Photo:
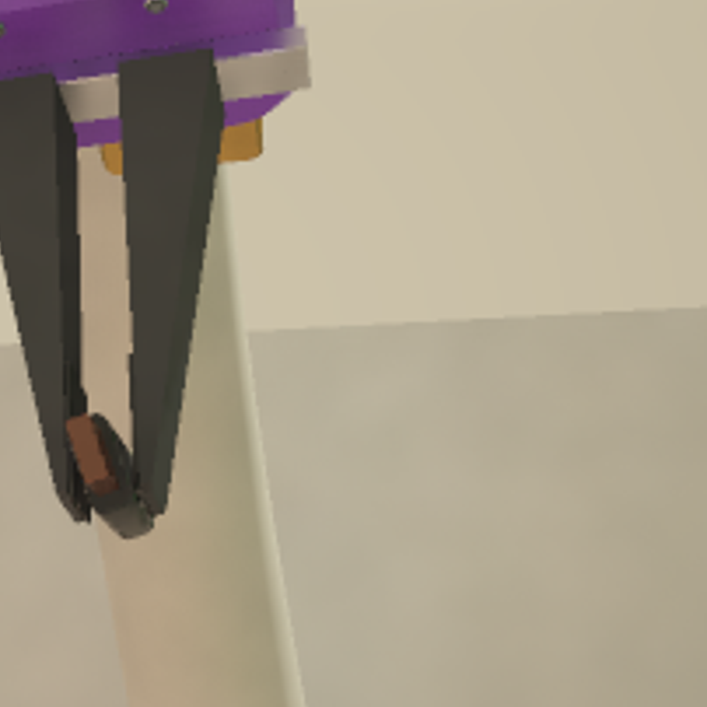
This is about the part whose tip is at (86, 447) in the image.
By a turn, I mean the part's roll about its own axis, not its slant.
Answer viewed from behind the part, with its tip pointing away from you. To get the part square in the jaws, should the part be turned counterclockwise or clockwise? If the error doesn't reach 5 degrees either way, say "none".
Counterclockwise
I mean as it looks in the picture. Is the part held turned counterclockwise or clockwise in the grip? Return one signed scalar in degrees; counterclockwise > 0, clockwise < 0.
15.3
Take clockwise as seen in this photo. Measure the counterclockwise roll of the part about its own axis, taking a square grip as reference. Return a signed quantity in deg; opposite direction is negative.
15.3
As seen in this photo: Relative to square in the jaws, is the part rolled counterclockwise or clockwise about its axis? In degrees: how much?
Counterclockwise, 15.3 degrees
